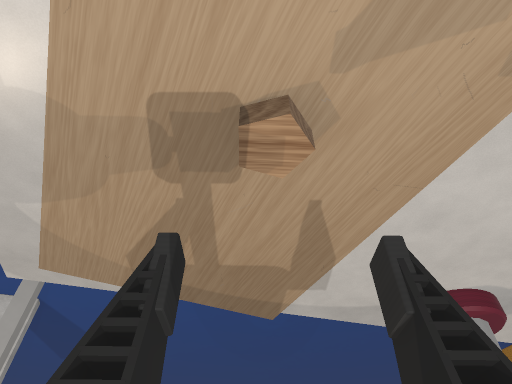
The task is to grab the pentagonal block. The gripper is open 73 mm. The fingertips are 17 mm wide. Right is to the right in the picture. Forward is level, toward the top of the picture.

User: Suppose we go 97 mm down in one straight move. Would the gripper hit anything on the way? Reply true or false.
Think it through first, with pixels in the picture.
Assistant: Path of the gripper's tip: (279, 249) to (271, 112)
Height above the table: 87 mm to -10 mm
After 88 mm, a finger hits the table at (341, 108).
Answer: true
